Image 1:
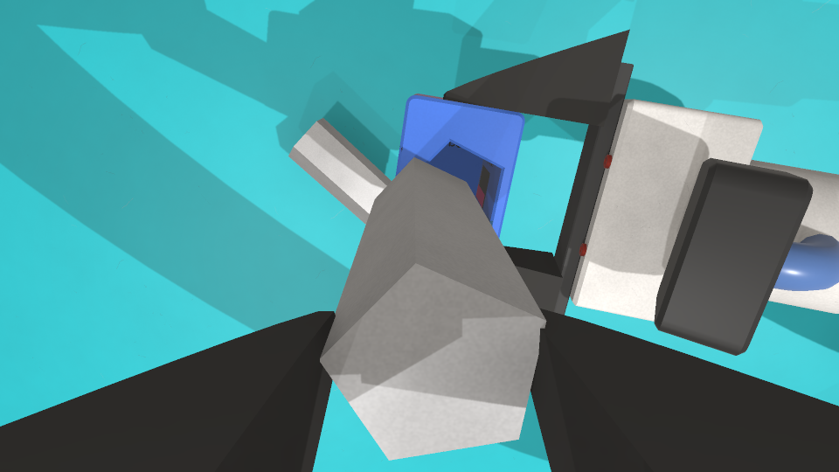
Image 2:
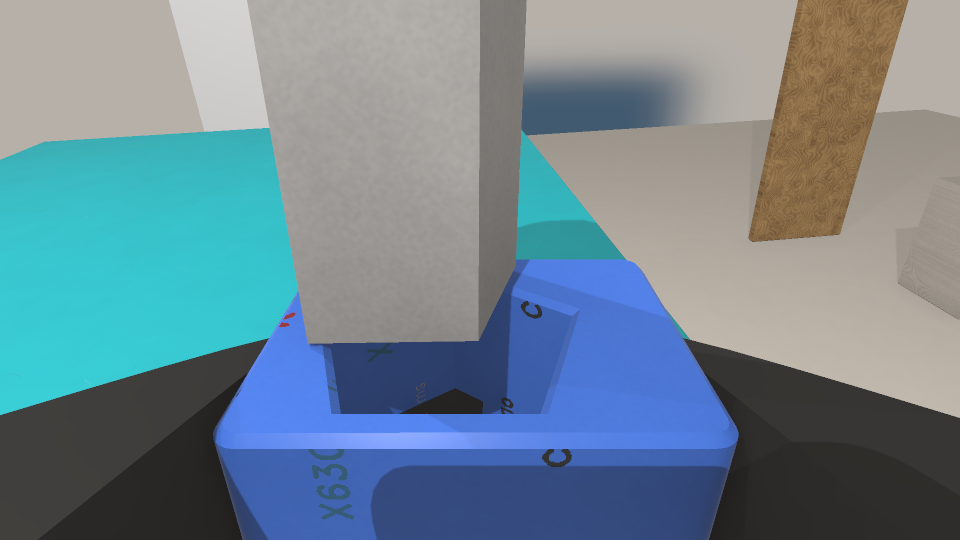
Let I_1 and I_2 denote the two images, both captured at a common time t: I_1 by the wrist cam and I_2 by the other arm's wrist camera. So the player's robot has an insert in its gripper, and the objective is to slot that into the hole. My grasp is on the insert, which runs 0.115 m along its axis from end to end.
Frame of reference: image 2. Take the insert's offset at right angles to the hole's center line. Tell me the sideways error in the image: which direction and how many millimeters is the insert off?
Left, 5.9 mm

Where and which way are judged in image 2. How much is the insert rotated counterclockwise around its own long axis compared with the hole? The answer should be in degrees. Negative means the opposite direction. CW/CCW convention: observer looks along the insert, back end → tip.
1.7

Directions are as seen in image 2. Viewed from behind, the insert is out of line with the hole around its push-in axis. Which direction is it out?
Counterclockwise

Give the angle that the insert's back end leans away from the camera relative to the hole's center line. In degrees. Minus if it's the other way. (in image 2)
-1.3

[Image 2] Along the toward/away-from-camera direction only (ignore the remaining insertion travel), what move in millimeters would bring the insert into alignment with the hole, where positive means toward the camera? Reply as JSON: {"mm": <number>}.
{"mm": 12.7}

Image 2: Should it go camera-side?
Yes.

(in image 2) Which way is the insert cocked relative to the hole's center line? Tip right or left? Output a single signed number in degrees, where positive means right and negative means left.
0.0
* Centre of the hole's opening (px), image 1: (456, 191)
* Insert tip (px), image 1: (423, 205)
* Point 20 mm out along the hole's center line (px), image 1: (460, 202)
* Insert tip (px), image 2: (403, 284)
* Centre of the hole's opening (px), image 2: (447, 332)
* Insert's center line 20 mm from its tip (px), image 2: (394, 158)
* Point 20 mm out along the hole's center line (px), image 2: (443, 191)
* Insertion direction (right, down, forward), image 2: [0.00, 0.89, 0.46]
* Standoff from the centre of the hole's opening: 0.9 mm
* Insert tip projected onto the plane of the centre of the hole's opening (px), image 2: (404, 290)
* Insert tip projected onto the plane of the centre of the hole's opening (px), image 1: (423, 204)

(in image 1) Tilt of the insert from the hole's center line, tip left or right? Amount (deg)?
Left, 1.3 degrees

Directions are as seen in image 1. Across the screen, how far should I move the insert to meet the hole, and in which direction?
13.0 mm to the right
